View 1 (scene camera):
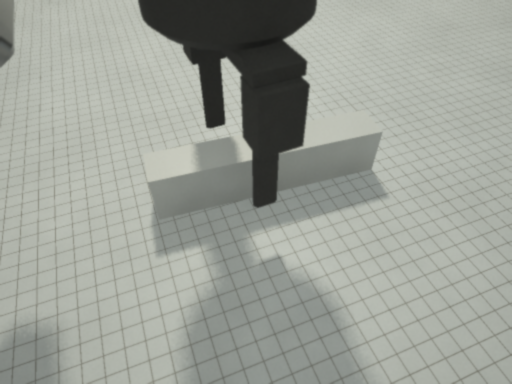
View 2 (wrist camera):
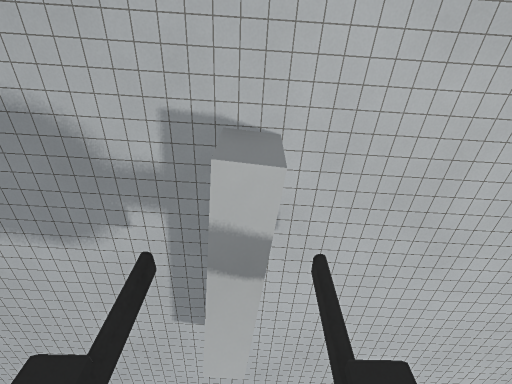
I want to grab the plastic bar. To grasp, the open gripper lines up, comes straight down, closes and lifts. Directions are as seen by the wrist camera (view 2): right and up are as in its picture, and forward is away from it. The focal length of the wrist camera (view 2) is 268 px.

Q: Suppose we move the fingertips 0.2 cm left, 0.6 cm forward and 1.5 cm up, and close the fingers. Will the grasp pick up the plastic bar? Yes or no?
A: Yes

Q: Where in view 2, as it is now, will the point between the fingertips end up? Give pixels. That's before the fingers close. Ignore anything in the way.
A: [229, 224]

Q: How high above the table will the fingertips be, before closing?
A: 0.9 cm

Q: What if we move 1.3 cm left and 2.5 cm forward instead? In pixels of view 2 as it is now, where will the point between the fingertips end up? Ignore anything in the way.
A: [212, 249]
